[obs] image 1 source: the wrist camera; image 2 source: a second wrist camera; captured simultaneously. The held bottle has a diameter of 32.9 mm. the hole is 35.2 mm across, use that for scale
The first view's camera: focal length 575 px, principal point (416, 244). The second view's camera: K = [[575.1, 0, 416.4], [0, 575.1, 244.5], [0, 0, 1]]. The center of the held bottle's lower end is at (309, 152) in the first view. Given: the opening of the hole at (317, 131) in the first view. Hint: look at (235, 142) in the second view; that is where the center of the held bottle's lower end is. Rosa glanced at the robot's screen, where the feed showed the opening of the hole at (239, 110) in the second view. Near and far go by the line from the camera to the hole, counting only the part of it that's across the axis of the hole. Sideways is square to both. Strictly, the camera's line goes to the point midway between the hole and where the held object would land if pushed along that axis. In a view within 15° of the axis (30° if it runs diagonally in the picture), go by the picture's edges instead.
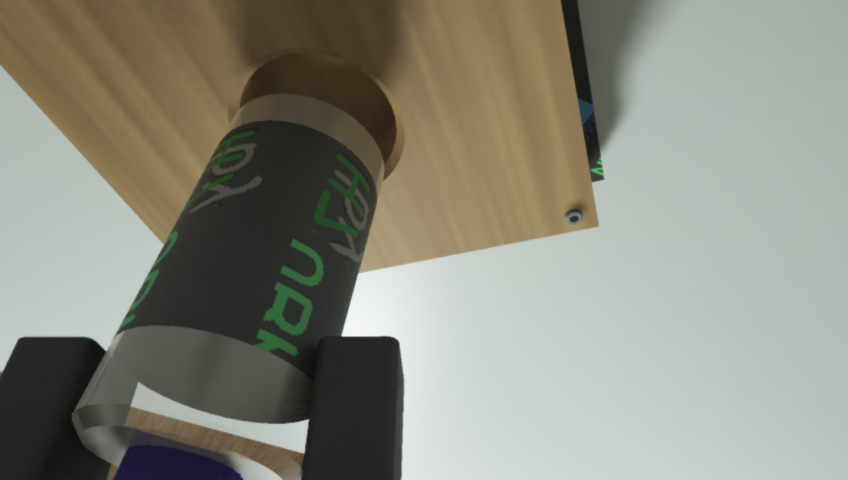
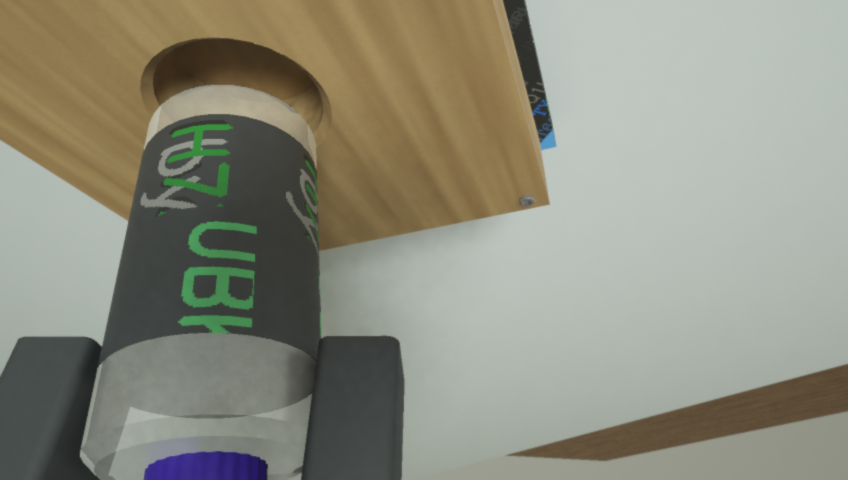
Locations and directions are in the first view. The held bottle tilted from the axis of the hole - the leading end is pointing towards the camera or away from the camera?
towards

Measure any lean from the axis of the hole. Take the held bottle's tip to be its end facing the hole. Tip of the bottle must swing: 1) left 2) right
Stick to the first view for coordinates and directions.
1
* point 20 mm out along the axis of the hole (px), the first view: (298, 189)
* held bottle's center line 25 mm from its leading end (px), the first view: (273, 244)
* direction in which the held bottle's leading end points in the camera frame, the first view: [0.15, -0.78, 0.61]
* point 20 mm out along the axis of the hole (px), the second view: (227, 187)
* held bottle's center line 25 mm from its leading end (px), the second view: (227, 239)
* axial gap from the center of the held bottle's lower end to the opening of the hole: 8 mm
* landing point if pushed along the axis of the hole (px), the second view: (240, 111)
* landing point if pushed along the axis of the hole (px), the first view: (316, 129)

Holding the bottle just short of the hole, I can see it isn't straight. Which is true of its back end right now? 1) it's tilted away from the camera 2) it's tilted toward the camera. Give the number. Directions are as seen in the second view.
2

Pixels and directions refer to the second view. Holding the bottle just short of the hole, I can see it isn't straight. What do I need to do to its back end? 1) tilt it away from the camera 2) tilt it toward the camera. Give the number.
1

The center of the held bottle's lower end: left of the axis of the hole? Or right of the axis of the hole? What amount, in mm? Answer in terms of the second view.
0 mm
